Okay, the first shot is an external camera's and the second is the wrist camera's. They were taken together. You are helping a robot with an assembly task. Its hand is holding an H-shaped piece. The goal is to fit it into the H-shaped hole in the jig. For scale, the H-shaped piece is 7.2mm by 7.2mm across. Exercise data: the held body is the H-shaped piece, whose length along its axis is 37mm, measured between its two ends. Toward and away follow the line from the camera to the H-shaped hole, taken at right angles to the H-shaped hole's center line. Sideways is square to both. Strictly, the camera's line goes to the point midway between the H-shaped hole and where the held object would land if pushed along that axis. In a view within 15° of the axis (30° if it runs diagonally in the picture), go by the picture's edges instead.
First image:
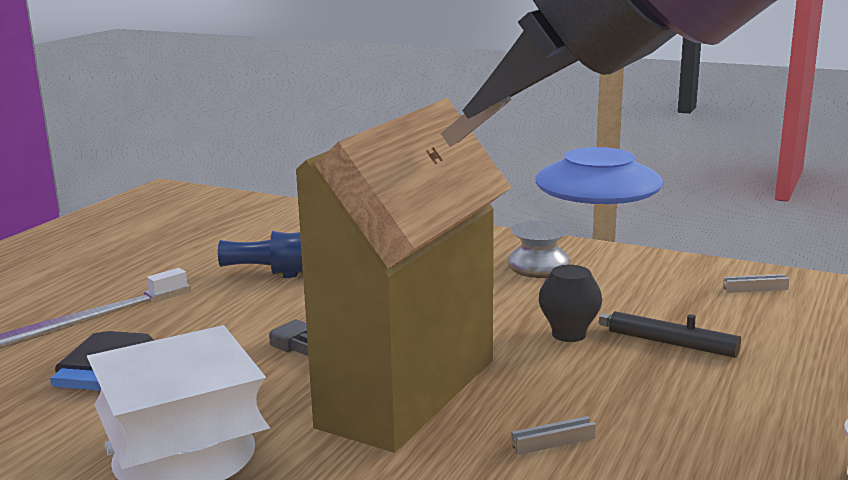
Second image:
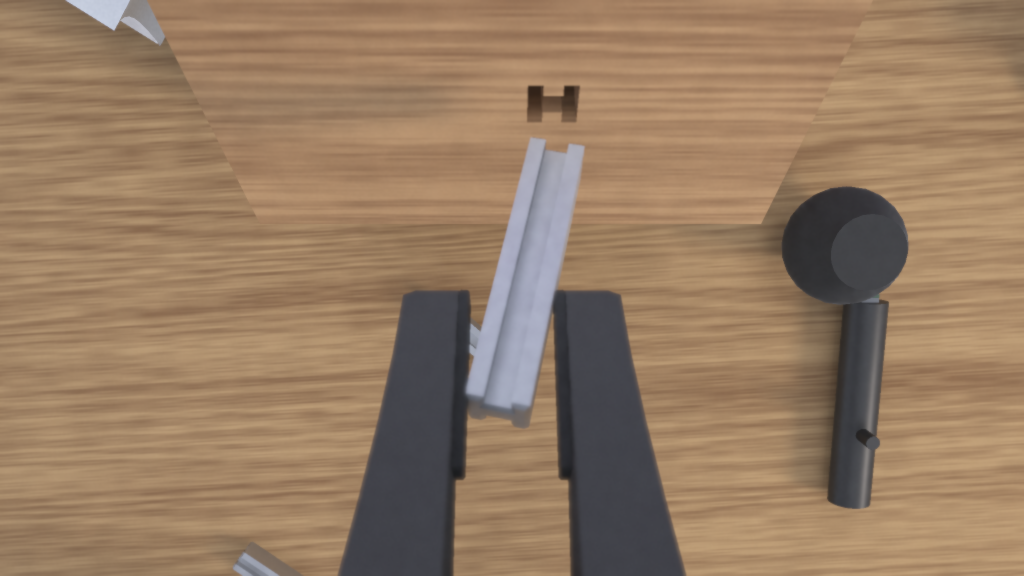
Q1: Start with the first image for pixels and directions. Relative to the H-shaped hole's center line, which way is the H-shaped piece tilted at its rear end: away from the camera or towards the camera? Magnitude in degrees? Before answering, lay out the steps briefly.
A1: Leading end at [449, 138]
20 mm back along its center line: [477, 115]
If it were straight, that would be at [481, 111]
The difference has a component of 4.8 px towards the camera
At about 1.15 px/mm, that's 4.8 / 1.15 = 4.2 mm
Its rear end leans asin(4.2 / 20) = 12° that way, so its leading end points away from the camera
Answer: towards, 12 deg
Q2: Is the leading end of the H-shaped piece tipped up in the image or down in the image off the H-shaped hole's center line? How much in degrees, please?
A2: 0 deg
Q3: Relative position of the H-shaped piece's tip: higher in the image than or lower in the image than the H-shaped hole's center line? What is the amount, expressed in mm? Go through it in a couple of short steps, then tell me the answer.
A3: Leading end at [449, 138], H-shaped hole at [434, 155]
Gap along the axis ≈ 11.4 mm
Pushed straight in, it lands at [432, 152]
Its miss has a component of 3.9 px up in the image
Scale that way ≈ 2.29 px/mm
Offset = 3.9 / 2.29 = 1.7 mm
Answer: higher, 1.7 mm
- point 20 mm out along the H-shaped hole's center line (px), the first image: [465, 130]
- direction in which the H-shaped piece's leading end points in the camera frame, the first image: [-0.55, 0.39, 0.74]
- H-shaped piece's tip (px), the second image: [556, 156]
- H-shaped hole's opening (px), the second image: [552, 104]
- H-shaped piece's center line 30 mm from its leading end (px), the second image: [510, 355]
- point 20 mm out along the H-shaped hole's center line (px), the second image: [557, 215]
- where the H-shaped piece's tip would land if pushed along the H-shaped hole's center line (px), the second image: [554, 95]
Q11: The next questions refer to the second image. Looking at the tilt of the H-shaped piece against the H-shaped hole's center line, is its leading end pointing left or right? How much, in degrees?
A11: right, 12 deg
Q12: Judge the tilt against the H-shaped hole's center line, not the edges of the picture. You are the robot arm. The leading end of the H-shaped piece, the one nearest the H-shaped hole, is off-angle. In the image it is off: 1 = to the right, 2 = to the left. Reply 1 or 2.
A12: 1
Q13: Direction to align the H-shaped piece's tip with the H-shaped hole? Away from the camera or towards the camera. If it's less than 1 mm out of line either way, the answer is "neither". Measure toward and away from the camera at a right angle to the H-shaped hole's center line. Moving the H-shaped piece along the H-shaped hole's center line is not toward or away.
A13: away
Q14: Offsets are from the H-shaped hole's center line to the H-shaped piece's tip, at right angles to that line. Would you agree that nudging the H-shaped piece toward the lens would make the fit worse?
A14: Yes
